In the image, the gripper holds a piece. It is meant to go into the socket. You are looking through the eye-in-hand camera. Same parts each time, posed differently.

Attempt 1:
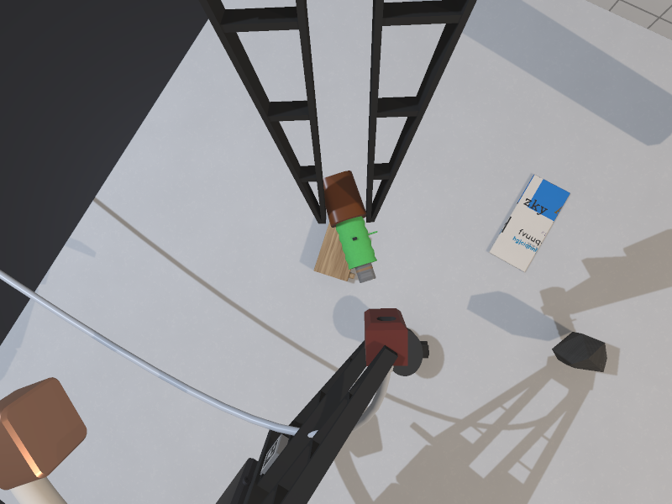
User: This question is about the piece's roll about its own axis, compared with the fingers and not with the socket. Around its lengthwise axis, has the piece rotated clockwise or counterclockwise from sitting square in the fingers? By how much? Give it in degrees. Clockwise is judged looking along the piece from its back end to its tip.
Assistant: 2 deg clockwise

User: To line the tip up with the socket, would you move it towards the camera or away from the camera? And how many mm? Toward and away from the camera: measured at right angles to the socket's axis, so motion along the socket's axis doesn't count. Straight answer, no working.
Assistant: 1 mm away

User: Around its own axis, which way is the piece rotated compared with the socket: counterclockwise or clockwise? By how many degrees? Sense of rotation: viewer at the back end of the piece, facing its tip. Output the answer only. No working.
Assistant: 1 deg counterclockwise

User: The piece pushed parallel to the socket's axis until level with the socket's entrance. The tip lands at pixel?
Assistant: (368, 319)

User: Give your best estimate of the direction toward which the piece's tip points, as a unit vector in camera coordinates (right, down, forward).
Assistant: [0.30, 0.95, -0.10]

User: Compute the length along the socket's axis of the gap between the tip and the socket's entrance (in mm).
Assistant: 18

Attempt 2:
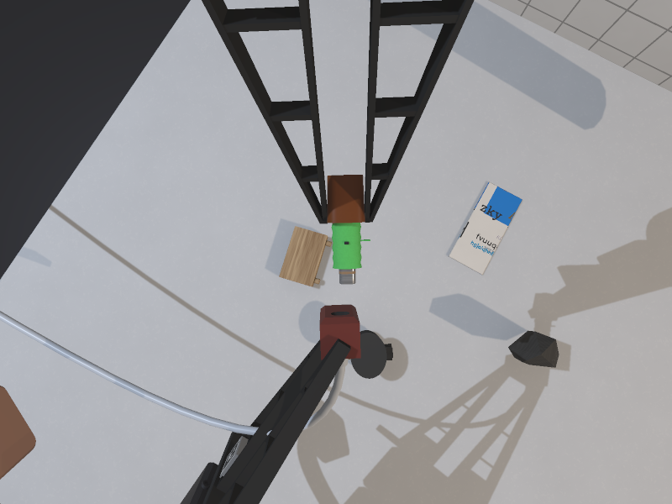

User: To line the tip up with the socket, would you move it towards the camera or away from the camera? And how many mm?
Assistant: 0 mm

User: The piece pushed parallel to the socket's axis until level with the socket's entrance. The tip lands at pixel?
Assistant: (348, 313)

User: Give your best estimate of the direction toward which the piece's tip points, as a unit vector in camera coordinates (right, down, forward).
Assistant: [0.03, 0.99, 0.14]

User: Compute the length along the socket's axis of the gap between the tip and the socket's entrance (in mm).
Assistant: 14

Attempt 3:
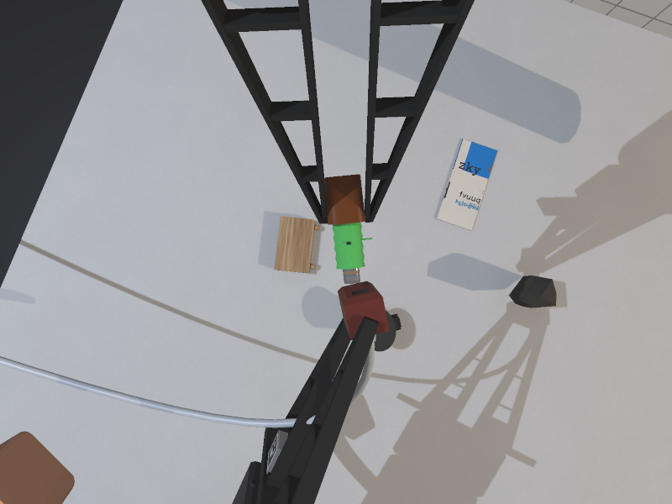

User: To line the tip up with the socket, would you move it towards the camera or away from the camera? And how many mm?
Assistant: 0 mm

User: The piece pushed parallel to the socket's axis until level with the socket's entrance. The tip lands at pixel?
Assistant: (354, 292)

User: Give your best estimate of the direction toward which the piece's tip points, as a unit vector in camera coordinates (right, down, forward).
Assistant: [0.09, 0.98, 0.18]

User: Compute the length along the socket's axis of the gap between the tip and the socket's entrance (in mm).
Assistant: 5

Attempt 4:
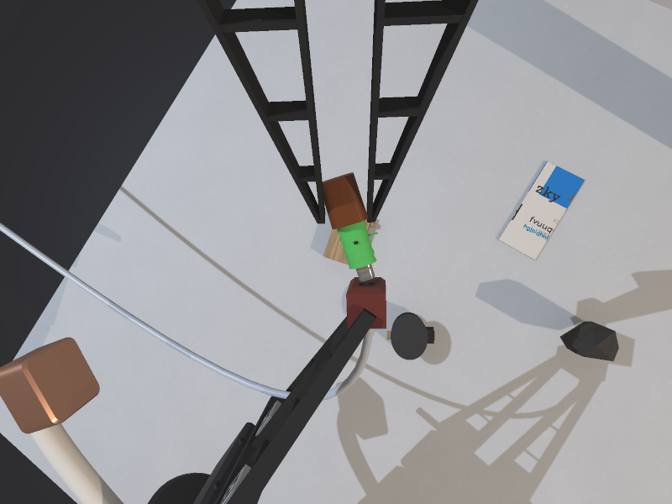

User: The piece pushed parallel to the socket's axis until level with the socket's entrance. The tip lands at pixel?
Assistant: (367, 284)

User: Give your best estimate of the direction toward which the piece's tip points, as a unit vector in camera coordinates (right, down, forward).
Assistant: [0.30, 0.92, 0.26]

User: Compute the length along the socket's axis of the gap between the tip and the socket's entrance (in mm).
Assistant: 3

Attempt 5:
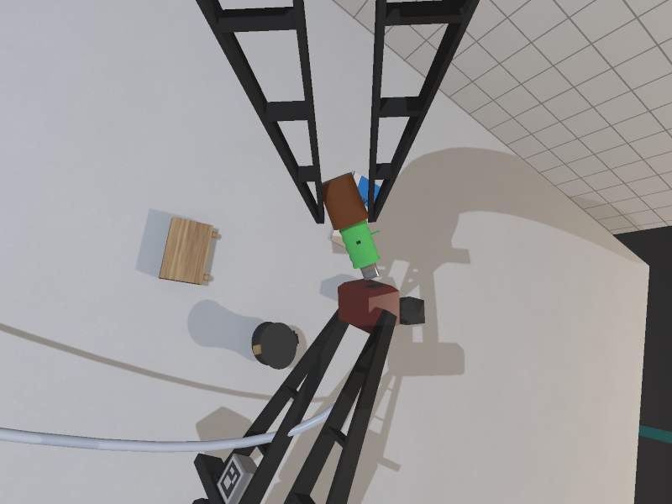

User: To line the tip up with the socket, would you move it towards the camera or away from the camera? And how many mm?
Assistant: 1 mm towards

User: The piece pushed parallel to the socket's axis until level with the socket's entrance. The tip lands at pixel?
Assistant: (372, 284)

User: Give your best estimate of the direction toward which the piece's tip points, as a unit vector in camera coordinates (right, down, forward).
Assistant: [0.36, 0.90, 0.27]

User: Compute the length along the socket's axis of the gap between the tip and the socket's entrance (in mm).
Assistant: 4
